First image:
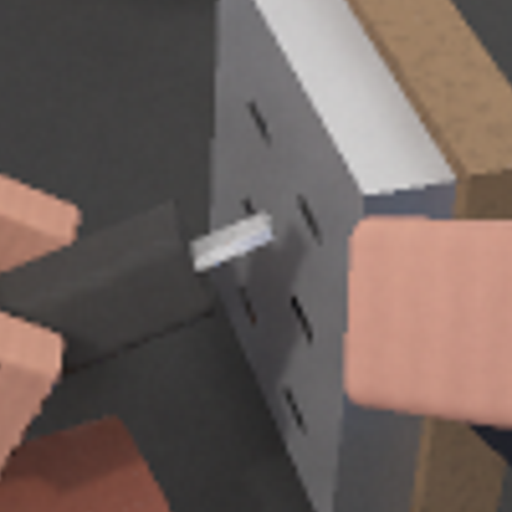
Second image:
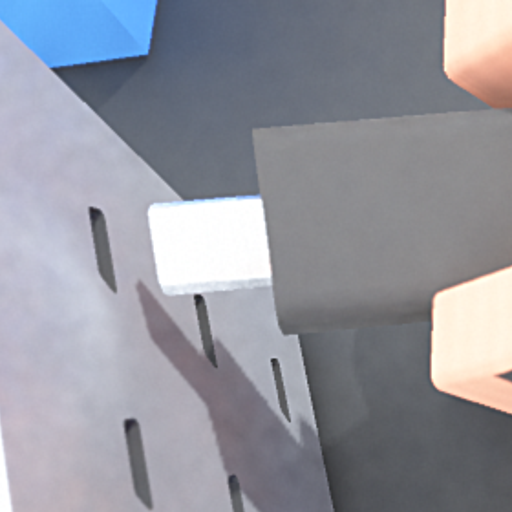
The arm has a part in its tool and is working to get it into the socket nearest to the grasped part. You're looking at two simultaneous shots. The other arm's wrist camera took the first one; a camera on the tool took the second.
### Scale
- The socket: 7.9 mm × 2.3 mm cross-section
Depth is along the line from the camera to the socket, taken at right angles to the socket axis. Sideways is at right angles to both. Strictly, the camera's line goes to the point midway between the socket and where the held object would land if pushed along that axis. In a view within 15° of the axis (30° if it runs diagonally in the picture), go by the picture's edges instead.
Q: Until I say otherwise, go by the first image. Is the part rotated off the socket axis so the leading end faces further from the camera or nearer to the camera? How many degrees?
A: 19° nearer
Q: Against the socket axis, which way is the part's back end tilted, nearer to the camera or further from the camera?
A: further
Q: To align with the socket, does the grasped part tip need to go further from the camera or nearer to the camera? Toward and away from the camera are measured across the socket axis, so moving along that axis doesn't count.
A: nearer
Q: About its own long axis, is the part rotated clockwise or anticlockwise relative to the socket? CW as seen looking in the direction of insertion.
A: anticlockwise
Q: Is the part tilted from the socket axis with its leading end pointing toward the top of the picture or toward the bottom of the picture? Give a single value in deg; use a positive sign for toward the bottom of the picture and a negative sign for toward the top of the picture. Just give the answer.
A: -13
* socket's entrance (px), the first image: (309, 218)
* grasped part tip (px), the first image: (270, 224)
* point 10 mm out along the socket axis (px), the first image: (225, 233)
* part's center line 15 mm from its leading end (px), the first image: (147, 275)
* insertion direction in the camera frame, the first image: [0.93, -0.16, 0.32]
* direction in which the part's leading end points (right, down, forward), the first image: [0.92, -0.39, 0.01]
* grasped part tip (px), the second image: (156, 249)
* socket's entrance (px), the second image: (102, 247)
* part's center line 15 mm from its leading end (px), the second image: (339, 232)
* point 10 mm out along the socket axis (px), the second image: (205, 198)
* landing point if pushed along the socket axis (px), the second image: (113, 268)
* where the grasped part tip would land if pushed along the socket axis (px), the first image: (305, 218)
